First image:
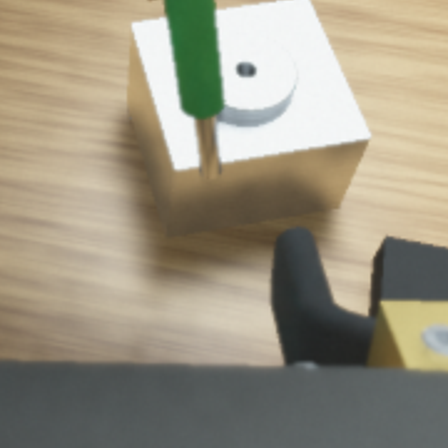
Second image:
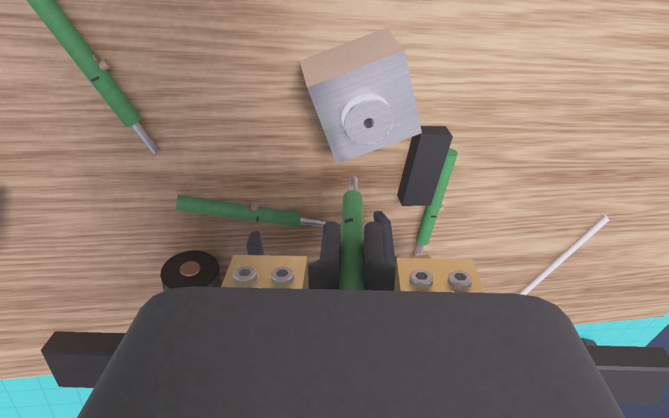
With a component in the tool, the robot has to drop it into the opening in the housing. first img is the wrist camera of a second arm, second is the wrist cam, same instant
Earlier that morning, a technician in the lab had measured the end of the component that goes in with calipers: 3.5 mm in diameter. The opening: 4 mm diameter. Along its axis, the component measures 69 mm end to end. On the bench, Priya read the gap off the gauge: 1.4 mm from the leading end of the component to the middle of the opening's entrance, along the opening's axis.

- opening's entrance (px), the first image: (246, 69)
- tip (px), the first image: (211, 171)
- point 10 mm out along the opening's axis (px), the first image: (255, 29)
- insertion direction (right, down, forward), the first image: [0.01, 0.54, 0.84]
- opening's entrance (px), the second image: (368, 123)
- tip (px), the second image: (352, 179)
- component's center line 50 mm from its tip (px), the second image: (351, 261)
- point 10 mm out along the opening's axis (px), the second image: (375, 138)
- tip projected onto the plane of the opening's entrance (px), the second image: (352, 177)
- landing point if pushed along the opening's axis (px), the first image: (209, 176)
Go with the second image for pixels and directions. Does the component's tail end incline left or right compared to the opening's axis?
left
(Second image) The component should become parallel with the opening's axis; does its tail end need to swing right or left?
right
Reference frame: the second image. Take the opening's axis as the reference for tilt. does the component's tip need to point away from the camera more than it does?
no
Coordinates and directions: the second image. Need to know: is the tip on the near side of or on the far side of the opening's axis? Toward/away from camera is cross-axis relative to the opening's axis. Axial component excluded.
far side
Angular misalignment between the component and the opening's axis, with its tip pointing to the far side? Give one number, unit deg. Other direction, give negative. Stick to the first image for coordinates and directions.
-7
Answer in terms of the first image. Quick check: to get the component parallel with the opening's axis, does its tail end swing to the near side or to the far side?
near side
